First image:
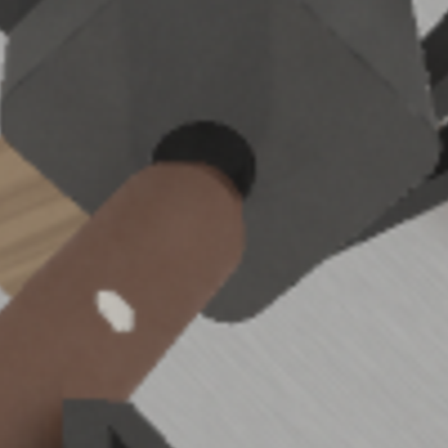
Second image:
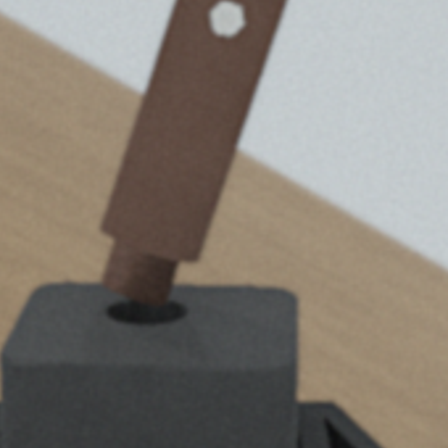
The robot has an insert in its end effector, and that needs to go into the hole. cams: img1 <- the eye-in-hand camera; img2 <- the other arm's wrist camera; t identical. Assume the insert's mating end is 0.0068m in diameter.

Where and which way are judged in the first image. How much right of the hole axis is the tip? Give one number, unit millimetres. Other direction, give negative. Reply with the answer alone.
-0.3
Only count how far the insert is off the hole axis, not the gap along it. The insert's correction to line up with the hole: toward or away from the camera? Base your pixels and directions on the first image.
Toward
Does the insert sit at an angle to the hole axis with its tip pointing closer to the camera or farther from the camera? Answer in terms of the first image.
farther
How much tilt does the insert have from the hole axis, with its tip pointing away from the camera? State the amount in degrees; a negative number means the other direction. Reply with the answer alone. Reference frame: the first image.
7
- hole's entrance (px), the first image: [203, 169]
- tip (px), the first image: [199, 204]
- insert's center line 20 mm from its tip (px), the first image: [105, 309]
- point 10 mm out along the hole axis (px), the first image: [204, 235]
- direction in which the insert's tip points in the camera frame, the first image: [0.37, -0.36, 0.86]
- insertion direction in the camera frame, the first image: [0.04, -0.49, 0.87]
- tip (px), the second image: [133, 292]
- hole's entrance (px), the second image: [146, 311]
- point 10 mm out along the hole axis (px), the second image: [145, 210]
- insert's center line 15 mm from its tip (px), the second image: [182, 145]
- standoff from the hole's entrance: 1.2 mm
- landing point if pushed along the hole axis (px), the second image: [133, 304]
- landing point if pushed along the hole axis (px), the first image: [199, 196]
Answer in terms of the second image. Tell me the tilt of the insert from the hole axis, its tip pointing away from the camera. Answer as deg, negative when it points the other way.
-8
